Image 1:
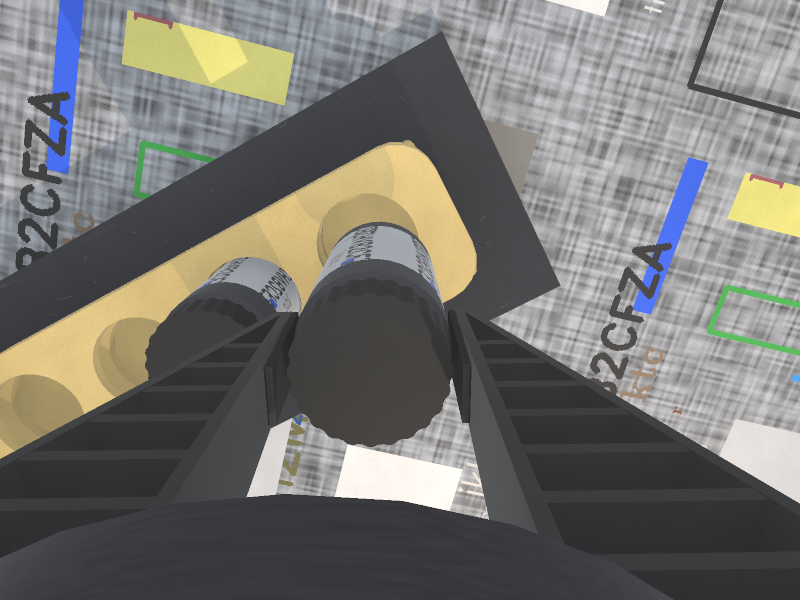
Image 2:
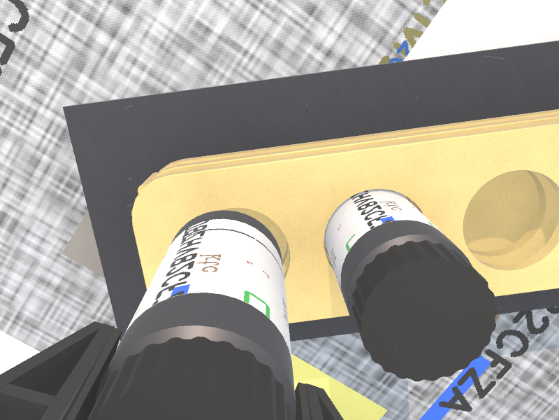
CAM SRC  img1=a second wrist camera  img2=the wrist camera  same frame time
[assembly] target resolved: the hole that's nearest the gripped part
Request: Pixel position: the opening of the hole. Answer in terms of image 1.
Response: (367, 244)
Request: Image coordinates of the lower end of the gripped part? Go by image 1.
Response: (379, 273)
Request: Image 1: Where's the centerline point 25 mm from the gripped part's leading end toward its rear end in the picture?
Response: (378, 293)
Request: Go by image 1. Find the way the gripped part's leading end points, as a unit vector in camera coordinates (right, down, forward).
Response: [-0.01, -0.28, 0.96]
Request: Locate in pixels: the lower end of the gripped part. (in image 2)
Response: (225, 262)
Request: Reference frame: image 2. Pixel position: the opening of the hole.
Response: (237, 258)
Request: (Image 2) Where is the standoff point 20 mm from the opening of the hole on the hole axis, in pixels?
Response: (234, 281)
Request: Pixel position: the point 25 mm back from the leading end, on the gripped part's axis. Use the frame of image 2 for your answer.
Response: (218, 298)
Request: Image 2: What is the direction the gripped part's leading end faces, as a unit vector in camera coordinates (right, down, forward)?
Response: [-0.03, -0.28, 0.96]
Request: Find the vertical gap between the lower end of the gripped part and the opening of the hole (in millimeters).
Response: 21
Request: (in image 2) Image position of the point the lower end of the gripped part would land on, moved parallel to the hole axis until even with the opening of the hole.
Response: (229, 240)
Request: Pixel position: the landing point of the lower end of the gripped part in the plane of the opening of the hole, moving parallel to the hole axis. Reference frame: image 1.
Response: (381, 259)
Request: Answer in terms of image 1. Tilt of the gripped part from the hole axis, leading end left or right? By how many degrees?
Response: 0°
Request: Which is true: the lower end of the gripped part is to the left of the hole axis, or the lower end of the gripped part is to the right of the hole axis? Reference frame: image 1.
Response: Right
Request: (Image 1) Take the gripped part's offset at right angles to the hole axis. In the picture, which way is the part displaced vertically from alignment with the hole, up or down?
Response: Down
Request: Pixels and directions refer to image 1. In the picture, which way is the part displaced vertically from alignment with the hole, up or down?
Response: Down
